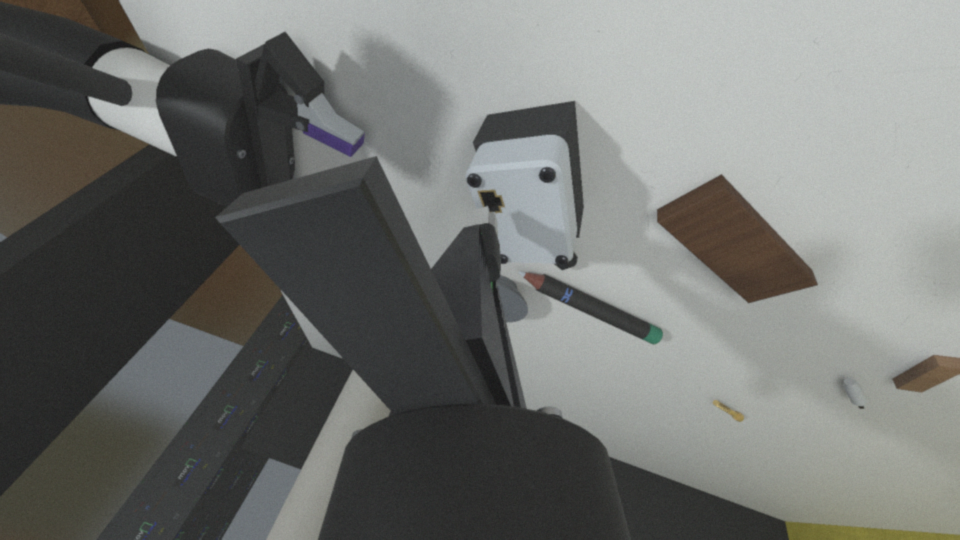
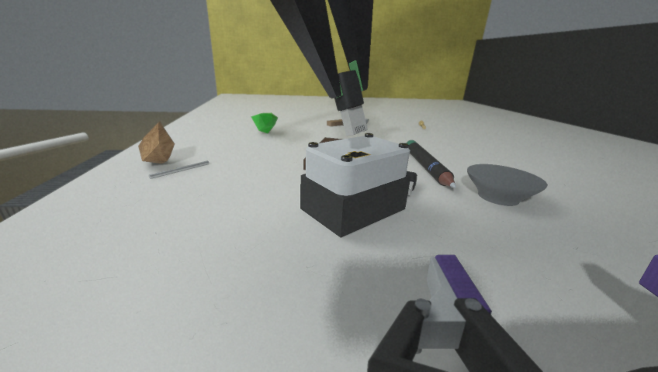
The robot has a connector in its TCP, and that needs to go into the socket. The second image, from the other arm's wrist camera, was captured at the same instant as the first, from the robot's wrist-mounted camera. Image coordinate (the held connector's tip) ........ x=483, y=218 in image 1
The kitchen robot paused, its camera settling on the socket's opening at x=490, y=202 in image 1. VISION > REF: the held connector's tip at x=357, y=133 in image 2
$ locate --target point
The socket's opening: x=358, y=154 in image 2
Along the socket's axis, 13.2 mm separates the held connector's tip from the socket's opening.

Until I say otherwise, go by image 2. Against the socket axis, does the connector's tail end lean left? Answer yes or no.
yes

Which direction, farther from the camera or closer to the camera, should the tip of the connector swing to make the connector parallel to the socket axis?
farther

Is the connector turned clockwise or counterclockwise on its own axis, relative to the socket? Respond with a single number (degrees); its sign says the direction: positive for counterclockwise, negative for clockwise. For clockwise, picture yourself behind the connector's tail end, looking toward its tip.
0.0

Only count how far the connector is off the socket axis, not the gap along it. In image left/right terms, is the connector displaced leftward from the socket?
Yes

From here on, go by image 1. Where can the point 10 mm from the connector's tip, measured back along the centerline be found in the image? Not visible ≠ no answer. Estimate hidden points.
x=483, y=231

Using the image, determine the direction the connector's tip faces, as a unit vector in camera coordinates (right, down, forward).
[0.01, -0.65, 0.76]

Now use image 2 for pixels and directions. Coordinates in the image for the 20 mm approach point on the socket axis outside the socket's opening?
x=361, y=121

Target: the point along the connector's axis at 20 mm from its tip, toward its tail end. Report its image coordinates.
x=348, y=98

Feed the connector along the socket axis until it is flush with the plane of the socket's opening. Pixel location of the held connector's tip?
x=355, y=154

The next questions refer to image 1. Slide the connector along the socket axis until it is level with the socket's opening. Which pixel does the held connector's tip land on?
x=491, y=199

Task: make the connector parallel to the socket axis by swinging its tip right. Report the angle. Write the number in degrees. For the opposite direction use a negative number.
11.3
